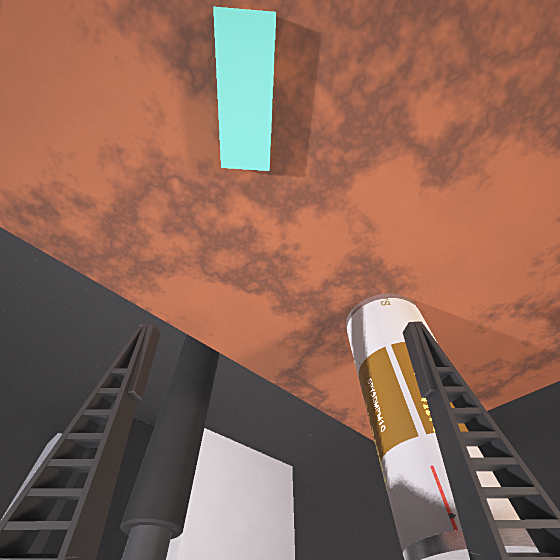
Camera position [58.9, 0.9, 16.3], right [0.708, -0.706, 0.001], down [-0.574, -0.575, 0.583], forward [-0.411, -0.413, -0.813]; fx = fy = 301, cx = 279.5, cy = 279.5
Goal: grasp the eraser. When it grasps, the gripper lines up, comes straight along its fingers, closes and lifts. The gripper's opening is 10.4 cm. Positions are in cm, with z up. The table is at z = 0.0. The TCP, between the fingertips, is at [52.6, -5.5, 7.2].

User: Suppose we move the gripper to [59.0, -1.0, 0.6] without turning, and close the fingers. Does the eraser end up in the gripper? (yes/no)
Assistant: yes

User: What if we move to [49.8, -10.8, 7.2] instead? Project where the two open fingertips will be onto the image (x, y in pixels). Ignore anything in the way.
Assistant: [215, 405] and [411, 404]

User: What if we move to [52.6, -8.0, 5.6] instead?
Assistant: [212, 330] and [420, 329]

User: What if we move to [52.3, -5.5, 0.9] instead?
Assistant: [190, 254] and [364, 253]

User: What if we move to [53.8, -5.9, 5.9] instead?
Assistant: [189, 297] and [424, 296]
